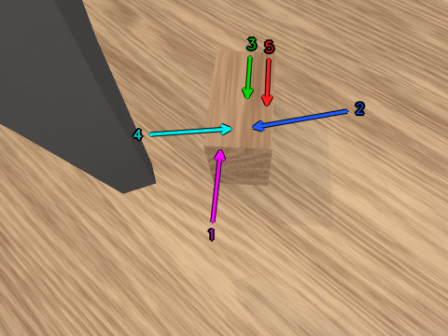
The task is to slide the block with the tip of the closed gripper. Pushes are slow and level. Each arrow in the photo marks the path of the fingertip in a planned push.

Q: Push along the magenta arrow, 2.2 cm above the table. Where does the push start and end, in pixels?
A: From (212, 221) to (220, 151)

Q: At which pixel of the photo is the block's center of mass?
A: (243, 120)

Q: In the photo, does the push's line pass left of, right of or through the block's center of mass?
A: Left of it

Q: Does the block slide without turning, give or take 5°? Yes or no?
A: No
